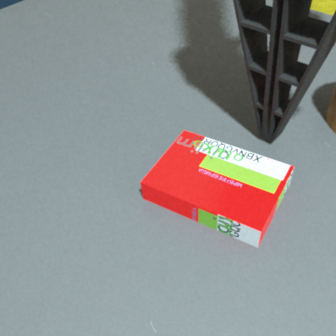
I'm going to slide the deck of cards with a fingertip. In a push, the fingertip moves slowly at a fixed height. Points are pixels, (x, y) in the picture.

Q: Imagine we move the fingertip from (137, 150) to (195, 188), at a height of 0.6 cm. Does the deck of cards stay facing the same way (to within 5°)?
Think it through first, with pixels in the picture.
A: In the picture, it goes mostly right.
The center of mass is at (217, 183).
The push's line passes below the center of mass.
Pushing right, below the center of mass, turns it counterclockwise.
Answer: No.
